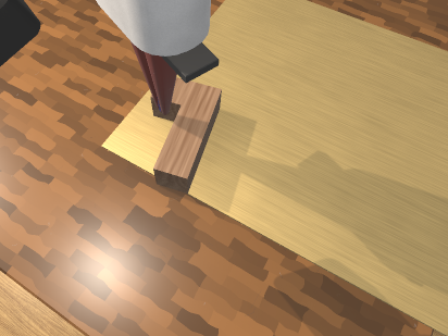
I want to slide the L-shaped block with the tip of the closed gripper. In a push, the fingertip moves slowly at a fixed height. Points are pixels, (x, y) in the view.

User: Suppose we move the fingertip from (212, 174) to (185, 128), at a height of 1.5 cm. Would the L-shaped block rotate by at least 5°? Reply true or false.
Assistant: true
